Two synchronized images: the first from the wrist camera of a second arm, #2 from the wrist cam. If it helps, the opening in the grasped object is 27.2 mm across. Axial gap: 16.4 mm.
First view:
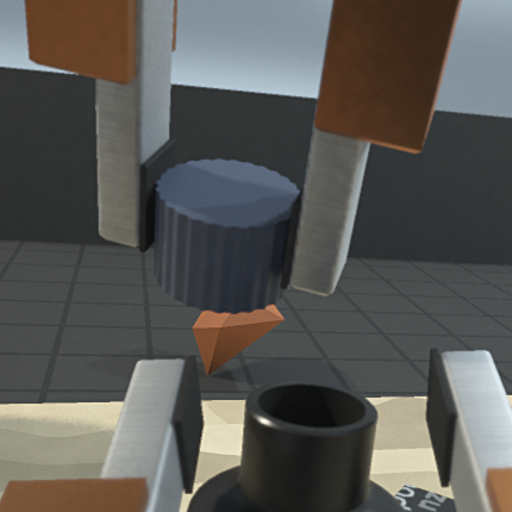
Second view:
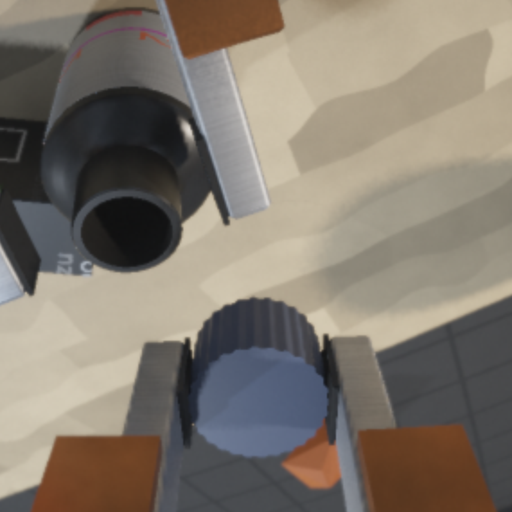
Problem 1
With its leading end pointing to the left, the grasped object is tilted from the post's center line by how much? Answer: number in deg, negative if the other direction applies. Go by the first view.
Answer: 3
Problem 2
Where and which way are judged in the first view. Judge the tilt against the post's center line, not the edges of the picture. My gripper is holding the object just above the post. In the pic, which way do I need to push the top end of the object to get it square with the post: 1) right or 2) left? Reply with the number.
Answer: 2
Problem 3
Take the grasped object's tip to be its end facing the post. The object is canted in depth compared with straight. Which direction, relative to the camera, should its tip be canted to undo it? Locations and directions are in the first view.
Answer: Toward the camera
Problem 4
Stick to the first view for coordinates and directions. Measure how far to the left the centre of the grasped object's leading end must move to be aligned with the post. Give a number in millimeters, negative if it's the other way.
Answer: -21
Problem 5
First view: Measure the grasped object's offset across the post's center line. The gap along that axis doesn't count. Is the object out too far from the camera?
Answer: Yes
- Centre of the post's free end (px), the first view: (312, 404)
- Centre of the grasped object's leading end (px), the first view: (222, 274)
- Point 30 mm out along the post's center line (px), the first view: (328, 255)
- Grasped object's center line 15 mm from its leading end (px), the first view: (228, 216)
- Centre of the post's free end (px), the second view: (126, 233)
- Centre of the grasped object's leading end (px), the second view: (257, 352)
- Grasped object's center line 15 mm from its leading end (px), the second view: (258, 389)
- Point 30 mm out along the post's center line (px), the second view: (125, 332)
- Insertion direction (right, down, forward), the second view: [-0.13, -0.76, 0.63]
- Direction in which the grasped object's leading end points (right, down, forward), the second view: [-0.01, -0.54, 0.84]
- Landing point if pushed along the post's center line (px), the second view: (248, 303)
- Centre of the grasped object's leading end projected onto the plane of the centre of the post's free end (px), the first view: (218, 341)
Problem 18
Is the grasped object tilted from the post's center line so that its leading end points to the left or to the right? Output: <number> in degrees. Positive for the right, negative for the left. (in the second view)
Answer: 7
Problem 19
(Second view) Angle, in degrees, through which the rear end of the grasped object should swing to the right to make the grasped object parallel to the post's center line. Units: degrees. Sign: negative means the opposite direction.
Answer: 7
